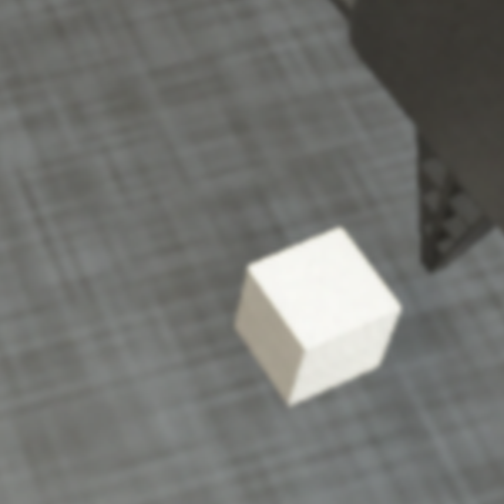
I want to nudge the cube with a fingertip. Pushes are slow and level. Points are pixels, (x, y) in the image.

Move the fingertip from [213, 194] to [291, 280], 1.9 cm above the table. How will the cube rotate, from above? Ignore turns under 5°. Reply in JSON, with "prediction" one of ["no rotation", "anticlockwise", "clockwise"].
{"prediction": "no rotation"}
